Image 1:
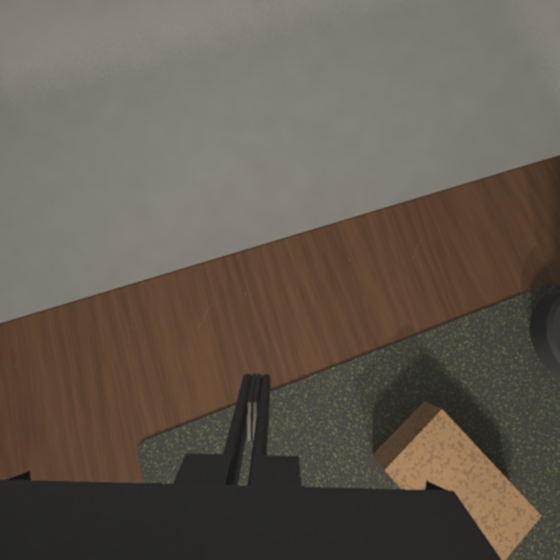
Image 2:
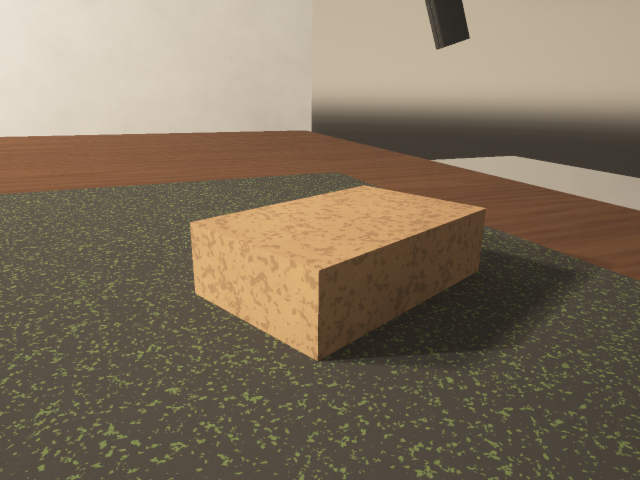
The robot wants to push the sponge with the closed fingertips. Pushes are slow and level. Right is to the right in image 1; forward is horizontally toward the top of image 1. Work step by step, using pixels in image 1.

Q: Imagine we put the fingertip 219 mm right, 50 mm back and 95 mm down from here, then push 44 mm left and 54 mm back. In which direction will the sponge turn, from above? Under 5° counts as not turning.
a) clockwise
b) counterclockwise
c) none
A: Center of mass: (451, 483)
Path: (520, 430) to (476, 502)
Looking along the push, its line passes 28 mm left of the center of mass.
Pushing on the left turns it clockwise.
Answer: a
